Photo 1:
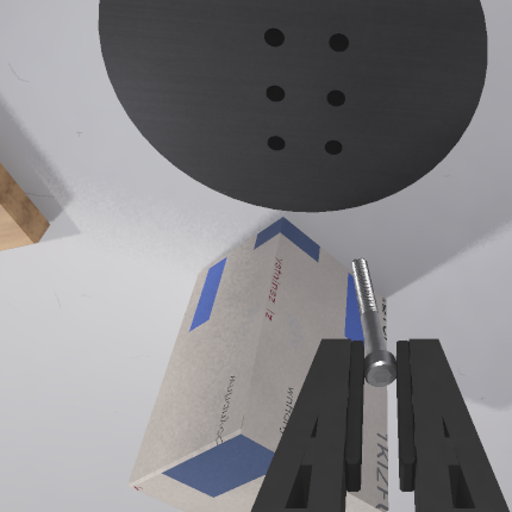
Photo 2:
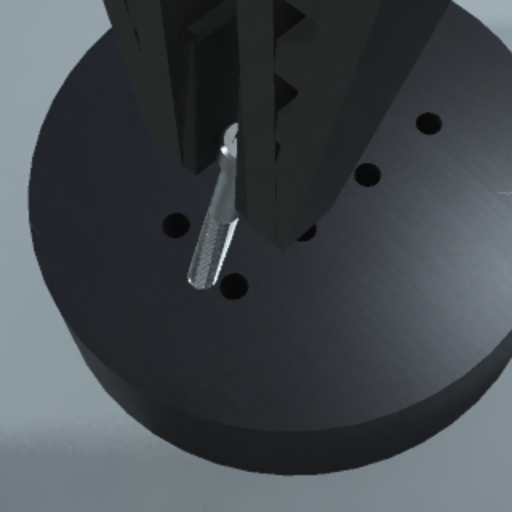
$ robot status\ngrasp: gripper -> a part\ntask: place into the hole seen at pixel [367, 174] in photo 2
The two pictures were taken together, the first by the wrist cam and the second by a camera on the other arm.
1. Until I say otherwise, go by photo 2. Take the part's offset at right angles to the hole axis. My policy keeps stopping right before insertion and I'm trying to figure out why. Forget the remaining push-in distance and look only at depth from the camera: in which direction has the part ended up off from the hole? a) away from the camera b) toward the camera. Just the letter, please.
b
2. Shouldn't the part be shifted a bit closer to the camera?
No
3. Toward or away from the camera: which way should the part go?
Away from the camera
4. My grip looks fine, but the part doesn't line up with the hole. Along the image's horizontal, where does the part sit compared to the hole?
To the left of it.
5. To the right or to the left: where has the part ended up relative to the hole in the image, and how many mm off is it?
To the left, 20.0 mm
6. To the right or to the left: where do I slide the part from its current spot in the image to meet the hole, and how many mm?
To the right, 20.0 mm
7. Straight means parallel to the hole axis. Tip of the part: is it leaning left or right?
Left.
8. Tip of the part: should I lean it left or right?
Right.
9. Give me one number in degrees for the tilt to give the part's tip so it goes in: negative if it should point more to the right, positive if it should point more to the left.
-14°
